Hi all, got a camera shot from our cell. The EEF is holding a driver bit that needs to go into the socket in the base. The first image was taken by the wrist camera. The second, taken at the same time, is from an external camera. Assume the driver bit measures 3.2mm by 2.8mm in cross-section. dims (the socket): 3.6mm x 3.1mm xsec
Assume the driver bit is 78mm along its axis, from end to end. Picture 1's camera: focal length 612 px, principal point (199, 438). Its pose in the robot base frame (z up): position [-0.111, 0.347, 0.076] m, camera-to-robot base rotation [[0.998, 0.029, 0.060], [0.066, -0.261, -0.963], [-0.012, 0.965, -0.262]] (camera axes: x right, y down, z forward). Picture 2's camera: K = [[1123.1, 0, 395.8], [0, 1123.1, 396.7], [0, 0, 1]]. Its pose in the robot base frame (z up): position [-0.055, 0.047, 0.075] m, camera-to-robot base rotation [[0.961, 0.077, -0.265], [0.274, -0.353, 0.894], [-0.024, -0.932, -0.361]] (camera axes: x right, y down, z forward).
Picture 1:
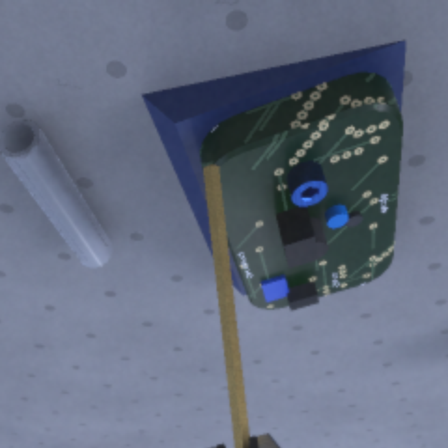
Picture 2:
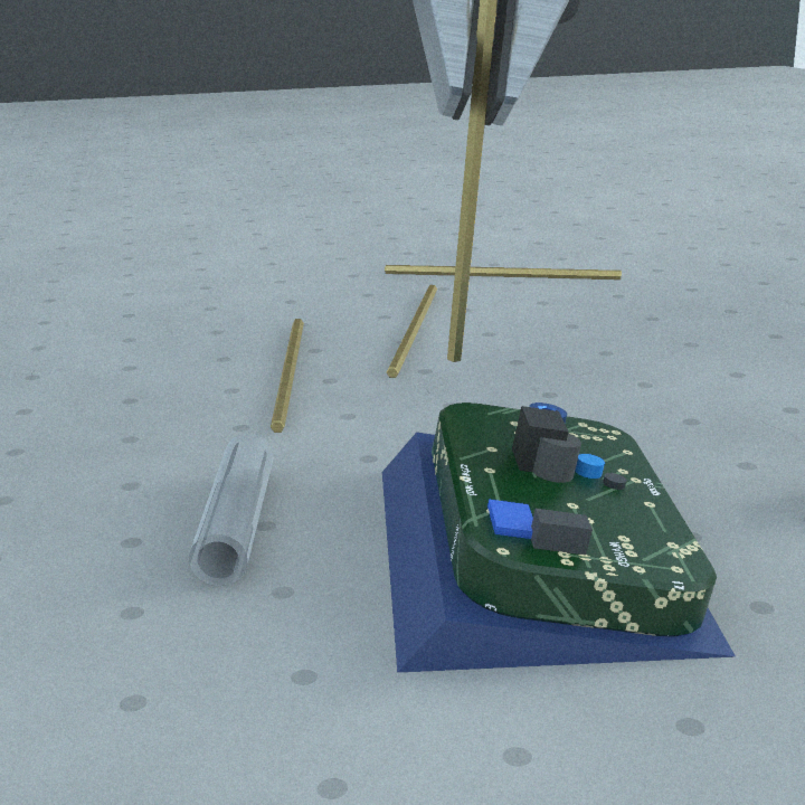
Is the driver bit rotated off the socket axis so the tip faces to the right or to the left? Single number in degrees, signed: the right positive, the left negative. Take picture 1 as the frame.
7
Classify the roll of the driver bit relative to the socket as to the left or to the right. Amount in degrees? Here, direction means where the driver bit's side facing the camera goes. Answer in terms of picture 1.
Unclear from this view: probably between 2° left and 35° right. I'd look again from closer, or from another side.
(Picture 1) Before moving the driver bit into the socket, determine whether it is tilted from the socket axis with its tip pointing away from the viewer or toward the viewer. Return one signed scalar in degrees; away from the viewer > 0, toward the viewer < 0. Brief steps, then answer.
If it were straight, the driver bit would be seen about 49° from end-on
It's seen about 62° from end-on
Its tail end leans 62 - 49 = 13° away from the viewer, so its tip points toward the viewer
Final answer: -13
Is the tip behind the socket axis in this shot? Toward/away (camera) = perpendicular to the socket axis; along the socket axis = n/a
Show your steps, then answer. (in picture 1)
Picture 1: tip at (211, 168), socket at (309, 193)
Picture 2: tip at (454, 358), socket at (548, 410)
Let g be the gap along the axis, d the offset away from picture 1's camera, and s the offset to the right in picture 1
s ≈ -16.5 mm
In picture 1 it looks -10.1 mm out along the axis: 0.8 g + 0.59 d + 0.05 s = -10.1
In picture 2 it looks 5.7 mm out along the axis: 0.94 g - 0.32 d + 0.09 s = 5.7
Solving: g = 1.6 mm, d = -17.8 mm
Final answer: no
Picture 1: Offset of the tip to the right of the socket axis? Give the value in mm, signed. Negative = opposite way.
-16.5
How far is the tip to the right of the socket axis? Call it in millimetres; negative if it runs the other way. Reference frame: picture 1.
-16.5
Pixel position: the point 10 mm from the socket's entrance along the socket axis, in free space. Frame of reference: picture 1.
(321, 235)
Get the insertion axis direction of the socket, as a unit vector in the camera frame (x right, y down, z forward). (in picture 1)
[-0.18, -0.94, 0.31]
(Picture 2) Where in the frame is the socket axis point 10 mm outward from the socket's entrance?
(560, 360)
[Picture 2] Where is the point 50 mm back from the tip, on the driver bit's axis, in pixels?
(477, 116)
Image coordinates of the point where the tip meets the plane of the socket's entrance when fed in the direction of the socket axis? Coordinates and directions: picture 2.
(452, 365)
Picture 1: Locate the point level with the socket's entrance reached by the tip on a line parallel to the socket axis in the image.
(209, 161)
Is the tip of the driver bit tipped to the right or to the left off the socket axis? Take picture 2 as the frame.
right
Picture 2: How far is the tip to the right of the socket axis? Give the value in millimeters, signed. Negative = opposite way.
-19.9
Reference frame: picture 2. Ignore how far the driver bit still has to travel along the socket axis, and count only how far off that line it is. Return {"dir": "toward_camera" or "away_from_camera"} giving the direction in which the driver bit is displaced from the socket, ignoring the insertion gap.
{"dir": "away_from_camera"}
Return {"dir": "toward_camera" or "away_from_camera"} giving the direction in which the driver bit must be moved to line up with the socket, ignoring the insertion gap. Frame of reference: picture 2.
{"dir": "toward_camera"}
